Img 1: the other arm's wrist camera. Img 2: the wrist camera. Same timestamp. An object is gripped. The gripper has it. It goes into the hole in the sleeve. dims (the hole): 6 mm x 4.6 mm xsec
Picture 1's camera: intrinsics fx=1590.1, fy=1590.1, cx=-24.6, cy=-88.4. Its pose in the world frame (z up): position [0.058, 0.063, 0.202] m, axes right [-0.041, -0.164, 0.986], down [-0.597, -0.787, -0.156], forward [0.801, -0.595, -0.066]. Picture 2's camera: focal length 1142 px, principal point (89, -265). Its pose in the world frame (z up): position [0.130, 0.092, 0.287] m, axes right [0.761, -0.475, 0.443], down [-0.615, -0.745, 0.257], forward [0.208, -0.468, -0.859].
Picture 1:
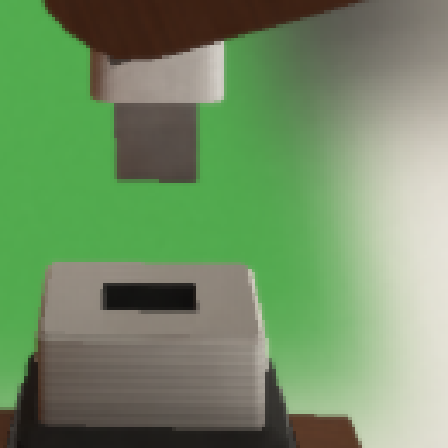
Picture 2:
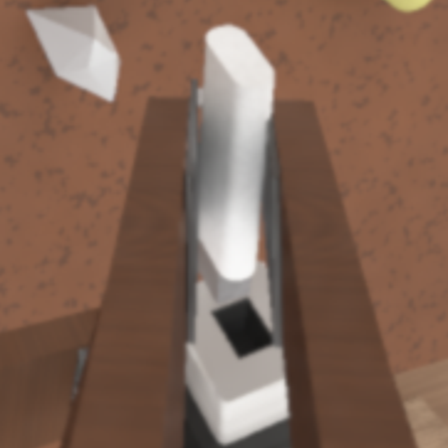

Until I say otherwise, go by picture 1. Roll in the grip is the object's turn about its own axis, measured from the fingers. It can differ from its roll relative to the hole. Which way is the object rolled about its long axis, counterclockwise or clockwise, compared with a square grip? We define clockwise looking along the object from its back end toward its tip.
counterclockwise
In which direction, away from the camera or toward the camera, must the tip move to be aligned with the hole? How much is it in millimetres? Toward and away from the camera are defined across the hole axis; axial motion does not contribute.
away, 3.8 mm
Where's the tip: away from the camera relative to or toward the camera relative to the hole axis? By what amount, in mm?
toward, 3.8 mm
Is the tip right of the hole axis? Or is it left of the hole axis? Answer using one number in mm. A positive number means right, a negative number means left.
0.6
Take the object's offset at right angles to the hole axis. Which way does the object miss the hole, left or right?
right
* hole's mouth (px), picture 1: (149, 296)
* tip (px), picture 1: (157, 172)
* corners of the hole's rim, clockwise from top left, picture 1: (105, 283), (192, 284), (195, 310), (104, 309)
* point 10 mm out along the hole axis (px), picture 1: (147, 156)
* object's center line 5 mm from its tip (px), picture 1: (156, 98)
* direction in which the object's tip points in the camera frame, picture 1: [0.03, 0.99, 0.15]
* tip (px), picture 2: (221, 279)
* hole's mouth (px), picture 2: (243, 327)
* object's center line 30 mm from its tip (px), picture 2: (239, 59)
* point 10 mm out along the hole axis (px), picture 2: (249, 264)
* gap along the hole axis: 10.1 mm
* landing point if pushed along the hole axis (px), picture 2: (216, 343)
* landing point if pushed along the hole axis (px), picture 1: (158, 318)
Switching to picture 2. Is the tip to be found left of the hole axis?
yes
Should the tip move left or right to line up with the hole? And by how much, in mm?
right, 2.8 mm
